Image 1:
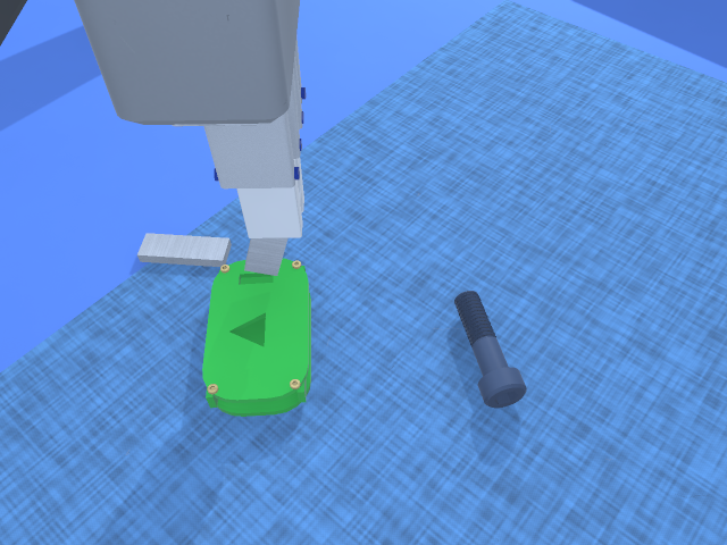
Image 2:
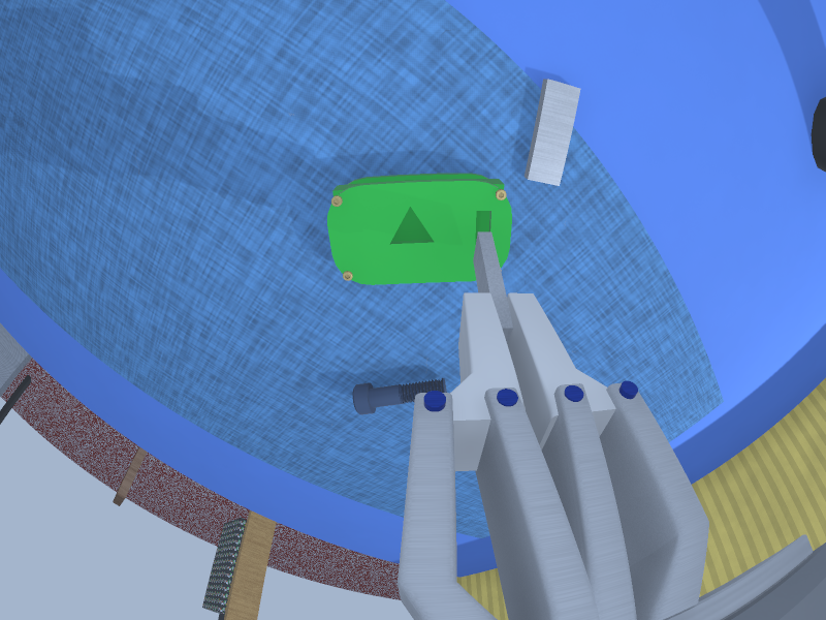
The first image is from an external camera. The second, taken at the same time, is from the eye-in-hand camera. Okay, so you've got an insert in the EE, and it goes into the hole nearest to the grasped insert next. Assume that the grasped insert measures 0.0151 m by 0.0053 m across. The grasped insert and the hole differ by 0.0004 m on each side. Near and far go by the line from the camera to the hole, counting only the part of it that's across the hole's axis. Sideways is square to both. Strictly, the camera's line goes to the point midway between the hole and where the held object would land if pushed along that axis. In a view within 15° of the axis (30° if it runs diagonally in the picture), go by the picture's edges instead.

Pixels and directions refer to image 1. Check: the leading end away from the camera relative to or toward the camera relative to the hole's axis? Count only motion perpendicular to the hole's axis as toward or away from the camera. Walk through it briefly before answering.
Image 1: leading end at (261, 268), hole at (256, 278)
Image 2: leading end at (482, 246), hole at (483, 229)
Let g be the gap along the axis, d the offset away from image 1's camera, and s the offset to the right in image 1
s ≈ 3.4 mm
In image 1 it looks 3.7 mm out along the axis: 0.64 g + 0.77 d - 0.01 s = 3.7
In image 2 it looks -3.4 mm across the axis (right is positive): 0.97 d - 0.23 s = -3.4
Solving: g = 9.1 mm, d = -2.7 mm
Final answer: toward

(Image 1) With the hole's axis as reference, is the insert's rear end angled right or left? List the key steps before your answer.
Leading end at (261, 268)
20 mm back along its center line: (268, 240)
If it were straight, that would be at (254, 239)
The difference has a component of 13.3 px right
At about 2.32 px/mm, that's 13.3 / 2.32 = 5.7 mm
Its rear end leans asin(5.7 / 20) = 17° that way, so its leading end points left
Final answer: right
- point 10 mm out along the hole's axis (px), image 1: (252, 264)
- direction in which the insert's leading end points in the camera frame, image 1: [-0.27, 0.60, 0.75]
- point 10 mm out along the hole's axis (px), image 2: (487, 238)
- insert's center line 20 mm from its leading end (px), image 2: (489, 284)
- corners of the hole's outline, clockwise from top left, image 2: (476, 210), (491, 210), (489, 246), (475, 247)
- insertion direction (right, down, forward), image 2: [0.00, -0.56, 0.83]
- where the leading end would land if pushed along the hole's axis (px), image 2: (478, 237)
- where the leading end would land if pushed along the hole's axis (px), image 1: (264, 281)
